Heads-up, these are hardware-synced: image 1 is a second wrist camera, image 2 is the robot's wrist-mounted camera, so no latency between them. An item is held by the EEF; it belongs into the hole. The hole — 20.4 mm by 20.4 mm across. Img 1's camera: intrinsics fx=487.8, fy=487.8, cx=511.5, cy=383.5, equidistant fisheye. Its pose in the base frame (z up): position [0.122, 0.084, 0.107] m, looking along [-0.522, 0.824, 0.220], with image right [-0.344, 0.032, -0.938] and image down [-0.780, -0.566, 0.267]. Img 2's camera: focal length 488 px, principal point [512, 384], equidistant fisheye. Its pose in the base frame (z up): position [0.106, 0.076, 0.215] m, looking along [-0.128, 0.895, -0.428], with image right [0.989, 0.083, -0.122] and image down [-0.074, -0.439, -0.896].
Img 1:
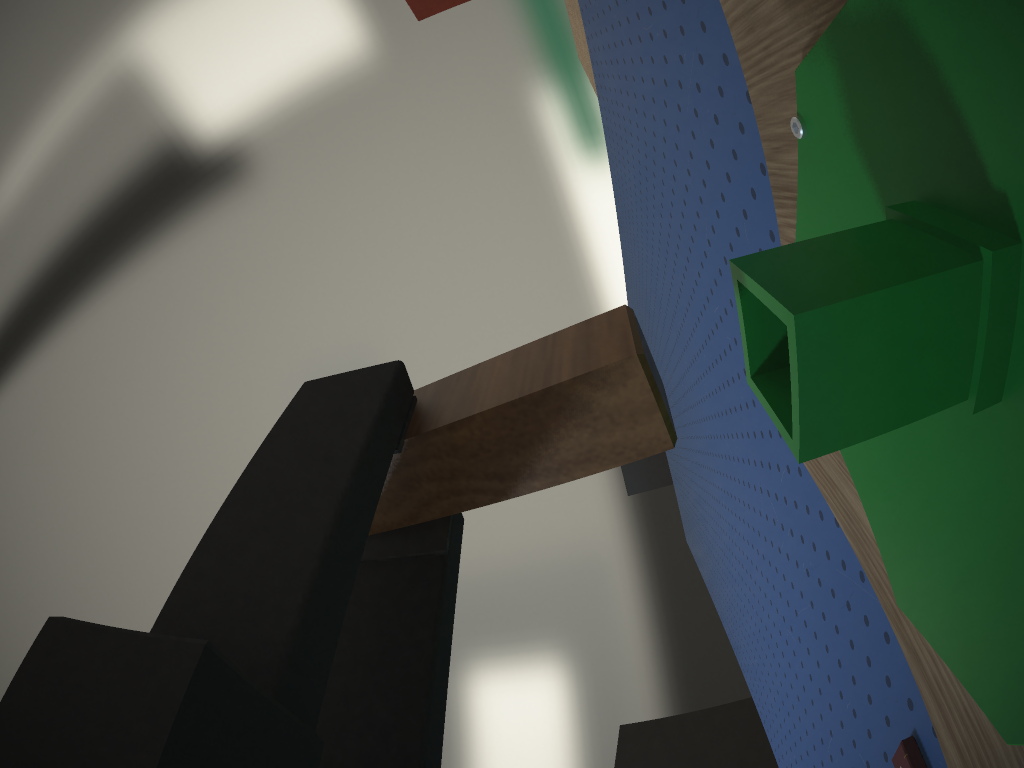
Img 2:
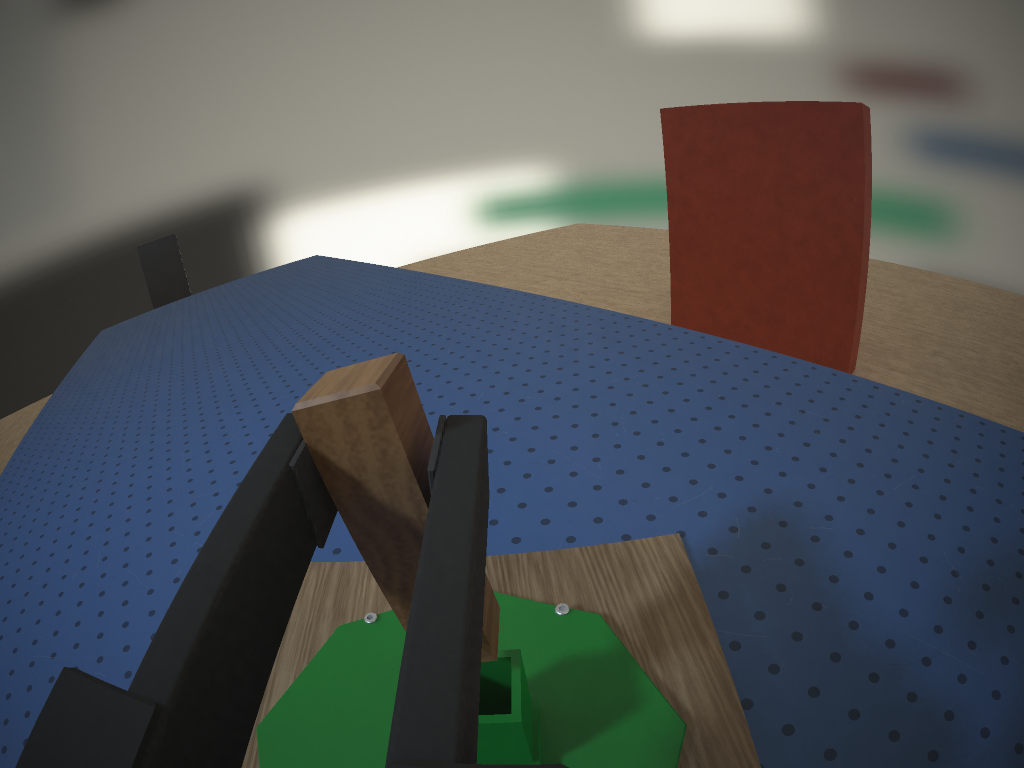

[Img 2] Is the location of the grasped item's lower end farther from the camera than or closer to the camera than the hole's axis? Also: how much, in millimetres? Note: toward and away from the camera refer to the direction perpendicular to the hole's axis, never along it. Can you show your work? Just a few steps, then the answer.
Img 2: tip at [466, 639], hole at [476, 685]
Img 1: tip at [655, 371], hole at [765, 356]
Let g be the gap along the axis, d the offset away from img 2's camera, and s the offset to the right in img 2
s ≈ 1.7 mm
In img 2 it looks 13.7 mm out along the axis: 0.51 g + 0.86 d - 0.01 s = 13.7
In img 1 it looks 19.0 mm out along the axis: 0.96 g + 0.28 d - 0.07 s = 19.0
Solving: g = 18.5 mm, d = 5.0 mm
Answer: farther, 5.0 mm
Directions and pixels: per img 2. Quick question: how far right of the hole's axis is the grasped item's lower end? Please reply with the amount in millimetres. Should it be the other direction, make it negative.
1.7
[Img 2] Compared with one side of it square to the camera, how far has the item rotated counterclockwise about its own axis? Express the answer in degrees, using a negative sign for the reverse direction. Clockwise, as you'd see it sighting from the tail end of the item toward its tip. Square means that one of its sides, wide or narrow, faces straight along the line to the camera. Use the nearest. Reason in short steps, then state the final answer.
Across its tip, its midline runs from [437, 641] to [496, 635]
Square to the camera, that would run from [438, 651] to [493, 625]
So it's rolled about 25° clockwise
Answer: -25
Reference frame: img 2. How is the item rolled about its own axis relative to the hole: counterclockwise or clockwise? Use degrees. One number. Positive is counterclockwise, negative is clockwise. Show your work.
Across its tip, its midline runs from [437, 641] to [496, 635]
Matched to the hole, that would run from [437, 642] to [496, 635]
So it's rolled about 0°
Answer: 0
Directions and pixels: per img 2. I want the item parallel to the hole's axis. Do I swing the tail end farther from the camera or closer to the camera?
closer
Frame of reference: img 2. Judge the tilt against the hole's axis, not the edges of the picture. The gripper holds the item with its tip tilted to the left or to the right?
The tip is tilted to the right.
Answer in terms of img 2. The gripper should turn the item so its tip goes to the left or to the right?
So the tip goes to the left.
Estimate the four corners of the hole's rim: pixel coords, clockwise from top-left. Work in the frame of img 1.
[736, 279], [786, 325], [792, 440], [750, 377]
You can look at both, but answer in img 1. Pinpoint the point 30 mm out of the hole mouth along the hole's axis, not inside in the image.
[594, 404]
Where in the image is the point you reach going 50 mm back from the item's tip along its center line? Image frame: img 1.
[416, 455]
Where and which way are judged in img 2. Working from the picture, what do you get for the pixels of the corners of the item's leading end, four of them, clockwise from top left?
[440, 619], [497, 612], [494, 659], [433, 665]
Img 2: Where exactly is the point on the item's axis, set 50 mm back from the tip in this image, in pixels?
[398, 498]
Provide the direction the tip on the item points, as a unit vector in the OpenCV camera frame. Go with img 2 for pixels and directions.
[0.25, 0.90, 0.36]
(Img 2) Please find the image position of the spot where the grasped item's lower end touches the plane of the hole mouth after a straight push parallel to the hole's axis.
[477, 671]
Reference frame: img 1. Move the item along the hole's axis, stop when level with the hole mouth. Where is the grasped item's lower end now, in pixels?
[754, 342]
